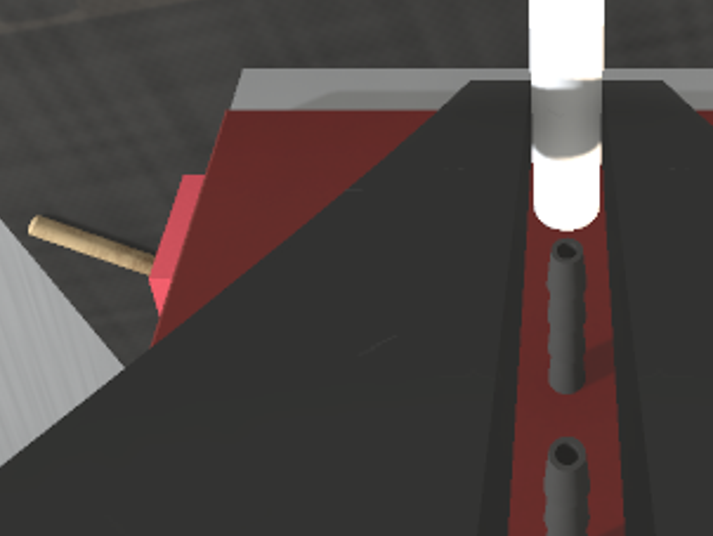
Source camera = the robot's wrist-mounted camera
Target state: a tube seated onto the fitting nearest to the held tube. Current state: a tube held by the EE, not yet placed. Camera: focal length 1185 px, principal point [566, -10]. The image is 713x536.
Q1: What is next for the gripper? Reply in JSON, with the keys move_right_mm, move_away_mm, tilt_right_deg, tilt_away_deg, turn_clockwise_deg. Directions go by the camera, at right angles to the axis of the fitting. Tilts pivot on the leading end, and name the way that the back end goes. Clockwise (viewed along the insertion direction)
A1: {"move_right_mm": 0.1, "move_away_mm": 0.1, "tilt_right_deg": 0, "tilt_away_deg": 0, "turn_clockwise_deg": 0}

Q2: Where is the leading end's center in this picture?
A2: [566, 206]

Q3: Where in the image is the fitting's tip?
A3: [567, 250]

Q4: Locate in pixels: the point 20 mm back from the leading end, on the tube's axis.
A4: [566, 82]

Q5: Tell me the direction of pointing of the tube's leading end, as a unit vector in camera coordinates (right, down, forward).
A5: [0.00, 0.78, 0.62]

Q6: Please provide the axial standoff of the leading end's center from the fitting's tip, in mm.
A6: 8

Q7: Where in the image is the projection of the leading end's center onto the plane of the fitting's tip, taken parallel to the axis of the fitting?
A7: [566, 251]

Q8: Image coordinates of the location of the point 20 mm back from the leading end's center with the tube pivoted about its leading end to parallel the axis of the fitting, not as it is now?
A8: [566, 82]
